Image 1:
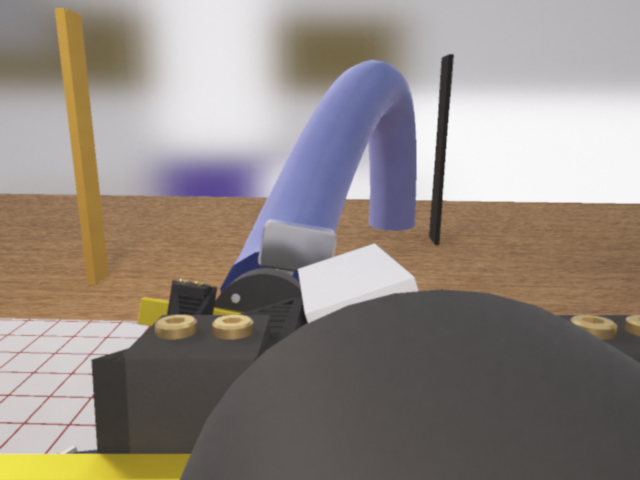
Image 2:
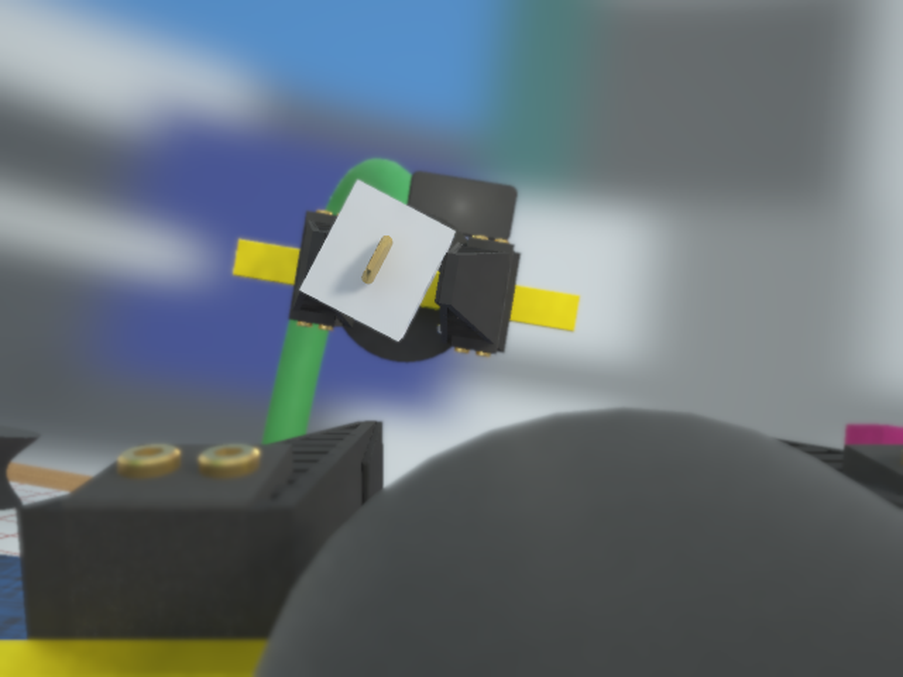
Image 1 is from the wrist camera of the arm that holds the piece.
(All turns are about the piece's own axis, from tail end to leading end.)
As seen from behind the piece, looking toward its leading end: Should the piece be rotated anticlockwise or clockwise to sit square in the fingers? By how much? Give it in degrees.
clockwise, 18°
